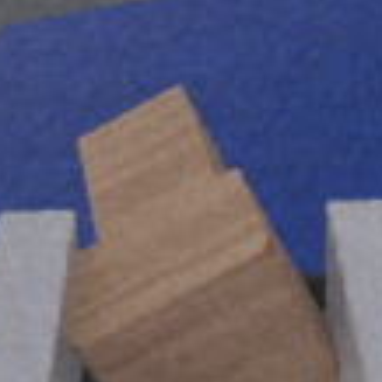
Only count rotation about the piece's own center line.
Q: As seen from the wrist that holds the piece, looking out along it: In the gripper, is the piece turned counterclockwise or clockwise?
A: counterclockwise
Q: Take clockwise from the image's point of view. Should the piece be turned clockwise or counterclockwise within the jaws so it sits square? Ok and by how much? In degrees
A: clockwise, 25°
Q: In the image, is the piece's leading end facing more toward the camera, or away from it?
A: away
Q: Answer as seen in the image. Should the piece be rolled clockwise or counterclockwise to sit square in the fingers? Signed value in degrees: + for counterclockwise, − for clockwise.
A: -25
